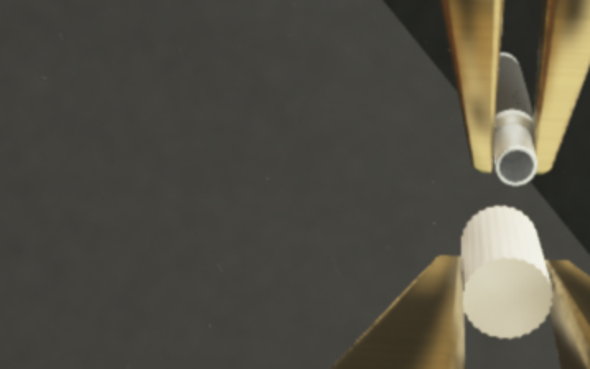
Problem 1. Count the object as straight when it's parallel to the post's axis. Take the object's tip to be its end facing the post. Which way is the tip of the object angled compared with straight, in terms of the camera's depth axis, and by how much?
Away from the camera, 6°
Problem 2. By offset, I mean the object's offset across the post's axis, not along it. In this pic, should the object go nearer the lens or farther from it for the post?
Nearer
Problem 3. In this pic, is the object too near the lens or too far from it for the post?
Too far
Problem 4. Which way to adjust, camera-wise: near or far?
Near.
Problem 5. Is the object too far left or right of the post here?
left
